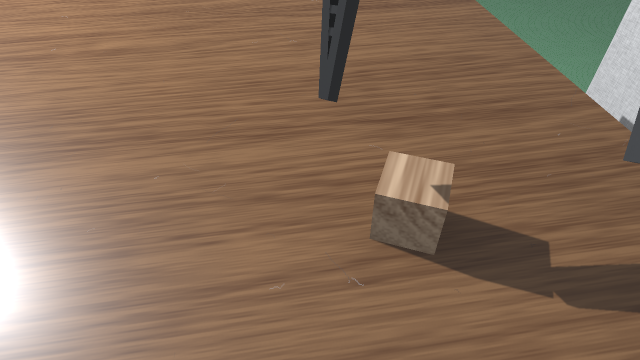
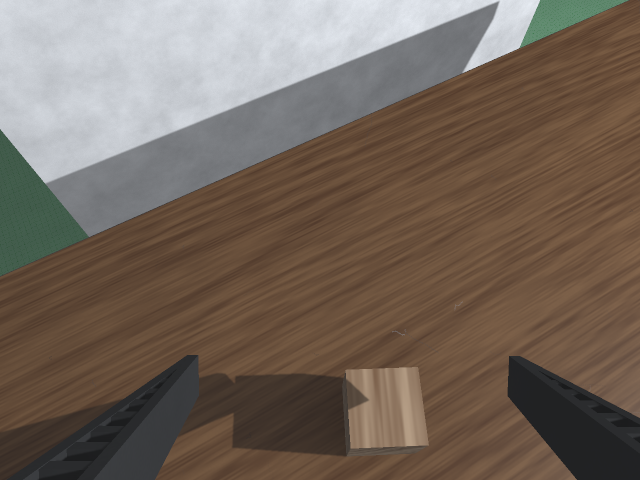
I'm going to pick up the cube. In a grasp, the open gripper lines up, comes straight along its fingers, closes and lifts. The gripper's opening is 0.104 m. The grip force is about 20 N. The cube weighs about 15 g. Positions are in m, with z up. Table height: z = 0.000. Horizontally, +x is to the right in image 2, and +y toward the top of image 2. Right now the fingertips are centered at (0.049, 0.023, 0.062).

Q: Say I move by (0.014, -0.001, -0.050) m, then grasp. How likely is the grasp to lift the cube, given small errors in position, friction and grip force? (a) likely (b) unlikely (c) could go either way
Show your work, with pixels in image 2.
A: Open fingertips: (256, 407) and (501, 407)
Their height above the table: 0.012 m
Way in: clear.
The fingers overlap it by 0.024 m from their tips.
Width at the pads: 0.029 m
Once gripped, the pads press on it head-on.
Weight: about 15 g
Center of mass: (381, 412)
The pads can hold that.
Answer: a

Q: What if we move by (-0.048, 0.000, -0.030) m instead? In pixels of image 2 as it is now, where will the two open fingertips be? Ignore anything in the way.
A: (92, 393) and (360, 394)

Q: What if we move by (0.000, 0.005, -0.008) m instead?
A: (205, 366) and (497, 367)

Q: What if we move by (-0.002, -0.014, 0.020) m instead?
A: (169, 408) and (533, 409)

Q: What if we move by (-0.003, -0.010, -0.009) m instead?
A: (193, 412) and (497, 412)

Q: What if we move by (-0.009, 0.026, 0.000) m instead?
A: (183, 302) and (471, 303)
